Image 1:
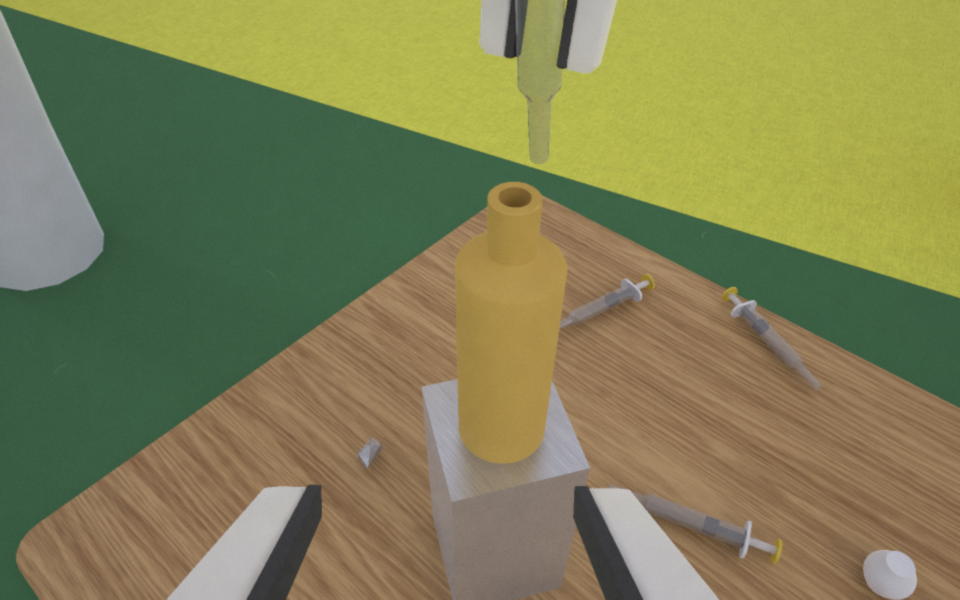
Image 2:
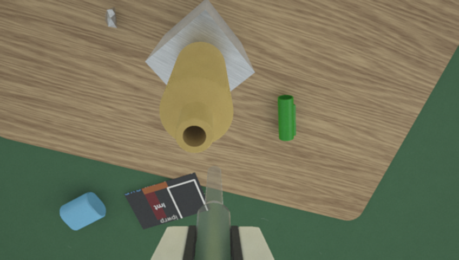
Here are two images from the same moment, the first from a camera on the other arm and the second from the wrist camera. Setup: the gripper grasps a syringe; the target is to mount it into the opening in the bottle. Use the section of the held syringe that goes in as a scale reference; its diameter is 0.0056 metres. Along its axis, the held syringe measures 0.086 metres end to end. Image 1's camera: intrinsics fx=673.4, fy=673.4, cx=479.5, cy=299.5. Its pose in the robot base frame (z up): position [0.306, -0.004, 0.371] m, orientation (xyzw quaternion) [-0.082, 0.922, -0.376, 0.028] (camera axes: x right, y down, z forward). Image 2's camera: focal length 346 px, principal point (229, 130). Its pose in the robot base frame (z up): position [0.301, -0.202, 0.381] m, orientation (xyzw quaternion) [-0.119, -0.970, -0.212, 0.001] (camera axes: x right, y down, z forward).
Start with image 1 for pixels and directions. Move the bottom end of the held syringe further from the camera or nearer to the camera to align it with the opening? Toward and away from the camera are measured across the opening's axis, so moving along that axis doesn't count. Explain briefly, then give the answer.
Image 1: tip at (539, 158), opening at (515, 197)
Image 2: tip at (214, 171), opening at (194, 136)
Let g be the gap along the axis, d the offset away from image 1's camera, and s the offset to the right in image 1
s ≈ 5.4 mm
In image 1 it looks 9.6 mm out along the axis: 0.8 g + 0.6 d - 0.01 s = 9.6
In image 2 it looks 11.2 mm out along the axis: 0.43 g - 0.82 d - 0.38 s = 11.2
Solving: g = 17.4 mm, d = -7.1 mm
Final answer: Further
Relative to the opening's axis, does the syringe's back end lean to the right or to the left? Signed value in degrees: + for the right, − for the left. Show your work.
Tip at (539, 158)
30 mm back along its center line: (539, 43)
If it were straight, that would be at (549, 35)
The difference has a component of 9.3 px to the left
At about 4.85 px/mm, that's 9.3 / 4.85 = 1.9 mm
Its back end leans asin(1.9 / 30) = 4° that way, so its tip points to the right
Final answer: -4
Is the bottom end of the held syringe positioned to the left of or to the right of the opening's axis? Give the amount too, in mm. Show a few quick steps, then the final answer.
Tip at (539, 158), opening at (515, 197)
Gap along the axis ≈ 17.4 mm
Pushed straight in, it lands at (534, 215)
Its miss has a component of 20.4 px to the right
Scale that way ≈ 3.81 px/mm
Offset = 20.4 / 3.81 = 5.4 mm
Final answer: Right, 5.4 mm
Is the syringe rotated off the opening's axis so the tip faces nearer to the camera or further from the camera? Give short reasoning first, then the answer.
Tip at (539, 158)
30 mm back along its center line: (539, 43)
If it were straight, that would be at (549, 35)
The difference has a component of 7.3 px nearer to the camera
At about 2.14 px/mm, that's 7.3 / 2.14 = 3.4 mm
Its back end leans asin(3.4 / 30) = 7° that way, so its tip points further from the camera
Final answer: Further
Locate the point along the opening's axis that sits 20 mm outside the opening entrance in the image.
(518, 131)
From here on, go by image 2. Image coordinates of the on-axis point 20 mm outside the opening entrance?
(192, 162)
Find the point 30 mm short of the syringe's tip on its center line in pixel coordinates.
(213, 240)
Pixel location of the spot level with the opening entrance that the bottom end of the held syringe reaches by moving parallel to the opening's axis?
(213, 147)
